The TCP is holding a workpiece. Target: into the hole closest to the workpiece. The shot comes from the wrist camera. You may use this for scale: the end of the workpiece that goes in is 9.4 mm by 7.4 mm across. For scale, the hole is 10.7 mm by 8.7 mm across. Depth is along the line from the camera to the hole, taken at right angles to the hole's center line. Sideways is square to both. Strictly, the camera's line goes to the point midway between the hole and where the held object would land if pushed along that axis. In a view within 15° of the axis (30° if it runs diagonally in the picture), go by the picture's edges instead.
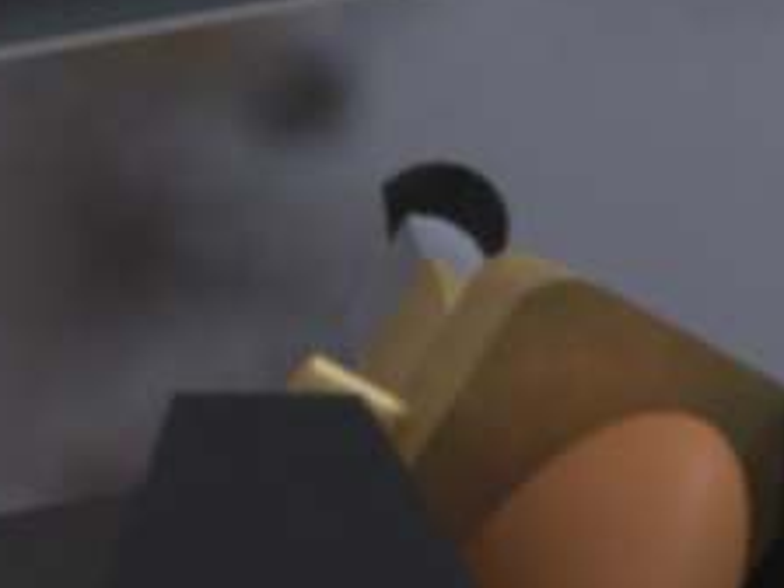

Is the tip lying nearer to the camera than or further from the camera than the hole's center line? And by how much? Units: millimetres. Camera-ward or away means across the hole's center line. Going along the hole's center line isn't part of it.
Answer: nearer, 6.5 mm
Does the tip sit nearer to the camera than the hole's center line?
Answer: yes
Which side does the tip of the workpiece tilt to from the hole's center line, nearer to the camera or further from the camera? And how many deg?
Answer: further, 9 degrees
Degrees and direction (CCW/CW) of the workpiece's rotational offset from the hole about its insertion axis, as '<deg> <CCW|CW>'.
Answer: 38 CW
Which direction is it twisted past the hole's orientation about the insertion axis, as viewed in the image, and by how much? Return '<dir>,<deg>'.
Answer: clockwise,38
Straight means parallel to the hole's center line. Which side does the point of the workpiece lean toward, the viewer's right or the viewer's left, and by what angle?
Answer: The viewer's right, 3°
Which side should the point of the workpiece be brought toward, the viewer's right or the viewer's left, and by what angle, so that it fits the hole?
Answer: The viewer's left, 3°
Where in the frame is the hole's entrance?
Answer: [434, 231]
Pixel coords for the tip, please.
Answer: [413, 286]
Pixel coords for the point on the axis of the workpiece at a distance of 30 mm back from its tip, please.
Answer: [483, 482]
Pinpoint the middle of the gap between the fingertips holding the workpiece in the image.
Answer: [540, 566]
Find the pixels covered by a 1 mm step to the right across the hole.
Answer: 14.1
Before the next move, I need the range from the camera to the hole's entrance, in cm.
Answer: 14.2 cm
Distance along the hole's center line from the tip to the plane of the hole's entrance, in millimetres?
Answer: 18.7 mm
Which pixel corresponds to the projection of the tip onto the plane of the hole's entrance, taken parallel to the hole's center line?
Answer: [352, 182]
